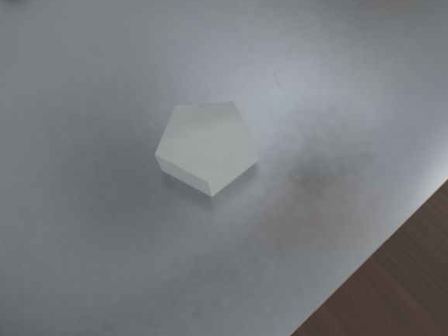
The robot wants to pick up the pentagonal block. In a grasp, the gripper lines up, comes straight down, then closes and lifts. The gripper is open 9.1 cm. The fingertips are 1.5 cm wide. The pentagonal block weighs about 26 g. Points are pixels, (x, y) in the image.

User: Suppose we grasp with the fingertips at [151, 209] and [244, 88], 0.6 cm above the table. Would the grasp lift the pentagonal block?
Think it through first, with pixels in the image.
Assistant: Way in: clear.
The fingers overlap it by 1.0 cm from their tips.
Width at the pads: 4.8 cm
Once gripped, the pads press on it head-on.
Weight: about 26 g
Center of mass: [207, 144], 0.4 cm horizontally from the middle of where it's gripped
The pads can hold that.
Answer: Yes.
